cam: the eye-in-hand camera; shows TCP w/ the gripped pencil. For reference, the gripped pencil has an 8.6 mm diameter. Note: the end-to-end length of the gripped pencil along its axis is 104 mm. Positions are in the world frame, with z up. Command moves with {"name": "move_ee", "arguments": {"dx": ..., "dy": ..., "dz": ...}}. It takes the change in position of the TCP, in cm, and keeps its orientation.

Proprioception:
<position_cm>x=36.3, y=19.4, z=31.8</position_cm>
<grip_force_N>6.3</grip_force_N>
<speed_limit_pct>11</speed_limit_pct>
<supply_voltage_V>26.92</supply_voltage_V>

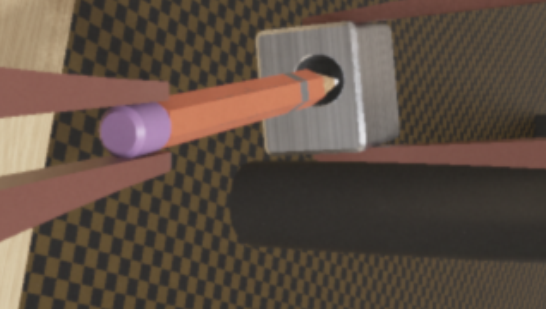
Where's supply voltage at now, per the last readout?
26.92 V

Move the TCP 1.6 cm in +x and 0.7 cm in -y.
{"name": "move_ee", "arguments": {"dx": 1.6, "dy": -0.7, "dz": 0.0}}
